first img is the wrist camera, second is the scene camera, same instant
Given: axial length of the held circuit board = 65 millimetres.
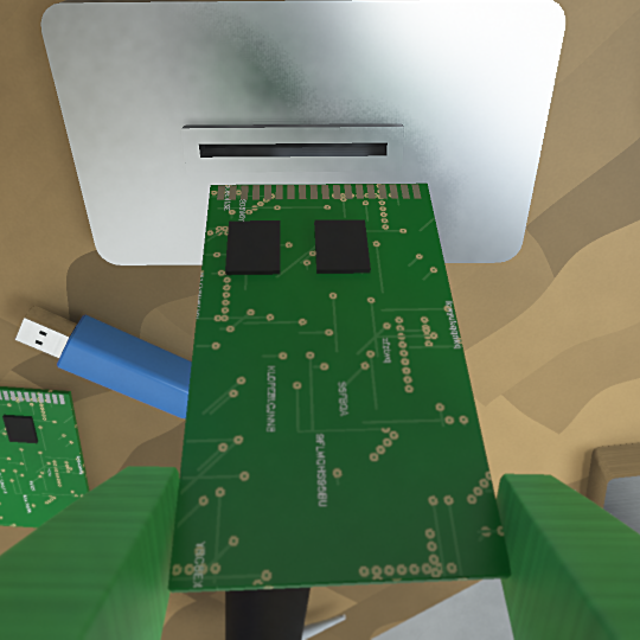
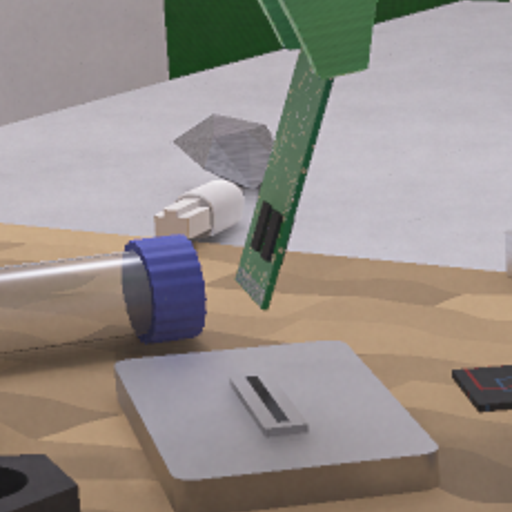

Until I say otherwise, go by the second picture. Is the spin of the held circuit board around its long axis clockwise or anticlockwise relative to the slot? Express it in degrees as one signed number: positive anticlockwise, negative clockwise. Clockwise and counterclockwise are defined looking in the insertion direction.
-2
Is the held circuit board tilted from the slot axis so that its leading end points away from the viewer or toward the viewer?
Toward
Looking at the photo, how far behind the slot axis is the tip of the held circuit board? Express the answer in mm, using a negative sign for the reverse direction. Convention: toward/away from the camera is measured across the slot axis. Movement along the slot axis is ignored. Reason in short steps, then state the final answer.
The second picture: leading end at [250, 295], slot at [266, 398]
The first picture: leading end at [319, 186], slot at [293, 150]
Let g be the gap along the axis, d the offset away from the second picture's camera, and s the offset to the right in the second picture
s ≈ -2.1 mm
In the second picture it looks 23.3 mm out along the axis: 0.96 g + 0.28 d = 23.3
In the first picture it looks 5.5 mm across the axis (right is positive): 1.0 d + 0.01 s = 5.5
Solving: g = 22.7 mm, d = 5.5 mm
So: 5.5
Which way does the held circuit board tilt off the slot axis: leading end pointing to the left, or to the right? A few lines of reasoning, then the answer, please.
Leading end at [250, 295]
50 mm back along its center line: [312, 79]
If it were straight, that would be at [235, 72]
The difference has a component of 75.7 px to the right
At about 4.6 px/mm, that's 75.7 / 4.6 = 16.5 mm
Its tail end leans asin(16.5 / 50) = 19° that way, so its leading end points to the left
So: Left
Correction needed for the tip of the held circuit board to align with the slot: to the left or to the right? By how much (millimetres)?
Right, 2.1 mm
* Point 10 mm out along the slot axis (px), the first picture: [290, 167]
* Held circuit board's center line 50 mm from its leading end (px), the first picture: [335, 457]
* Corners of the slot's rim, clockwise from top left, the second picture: [244, 376], [257, 375], [290, 421], [277, 422]
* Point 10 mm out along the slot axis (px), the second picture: [264, 355]
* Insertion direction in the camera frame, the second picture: [0.01, 0.95, 0.32]
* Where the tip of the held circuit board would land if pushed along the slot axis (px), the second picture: [257, 392]
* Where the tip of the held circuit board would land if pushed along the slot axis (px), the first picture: [320, 144]
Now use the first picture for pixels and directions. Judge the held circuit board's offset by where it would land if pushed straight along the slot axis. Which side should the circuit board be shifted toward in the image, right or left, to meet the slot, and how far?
Left, 5.7 mm
